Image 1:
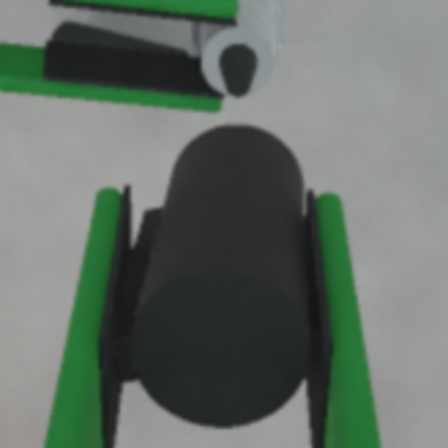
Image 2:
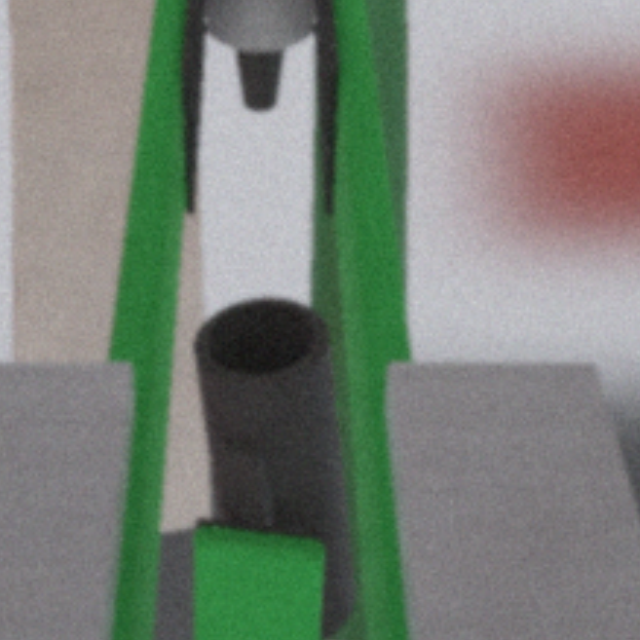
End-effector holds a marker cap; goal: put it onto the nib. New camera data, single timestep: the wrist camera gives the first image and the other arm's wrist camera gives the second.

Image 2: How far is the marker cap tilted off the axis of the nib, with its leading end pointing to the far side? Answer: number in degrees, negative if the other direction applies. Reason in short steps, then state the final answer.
Leading end at (260, 338)
30 mm back along its center line: (281, 504)
If it were straight, that would be at (260, 497)
The difference has a component of 8.5 px to the near side
At about 5.42 px/mm, that's 8.5 / 5.42 = 1.6 mm
Its back end leans asin(1.6 / 30) = 3° that way, so its leading end points to the far side
Answer: 3
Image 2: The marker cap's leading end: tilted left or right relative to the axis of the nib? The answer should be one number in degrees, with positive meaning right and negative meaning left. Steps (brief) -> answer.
Leading end at (260, 338)
30 mm back along its center line: (281, 504)
If it were straight, that would be at (260, 497)
The difference has a component of 20.6 px right
At about 6.77 px/mm, that's 20.6 / 6.77 = 3.0 mm
Its back end leans asin(3.0 / 30) = 6° that way, so its leading end points left
Answer: -6
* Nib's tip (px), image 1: (238, 86)
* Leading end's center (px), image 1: (237, 186)
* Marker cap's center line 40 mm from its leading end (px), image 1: (223, 316)
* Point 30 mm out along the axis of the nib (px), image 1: (237, 164)
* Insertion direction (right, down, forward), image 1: [0.01, -0.50, 0.87]
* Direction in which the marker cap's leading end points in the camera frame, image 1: [0.05, -0.40, 0.91]
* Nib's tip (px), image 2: (260, 103)
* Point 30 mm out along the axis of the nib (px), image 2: (260, 293)
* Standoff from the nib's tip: 37.6 mm
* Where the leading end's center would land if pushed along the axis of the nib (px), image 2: (261, 103)
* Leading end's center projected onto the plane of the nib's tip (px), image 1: (237, 85)
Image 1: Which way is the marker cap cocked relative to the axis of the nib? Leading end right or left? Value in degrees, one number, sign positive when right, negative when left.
2
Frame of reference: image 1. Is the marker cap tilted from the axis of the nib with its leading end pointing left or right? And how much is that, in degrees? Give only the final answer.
Right, 2°
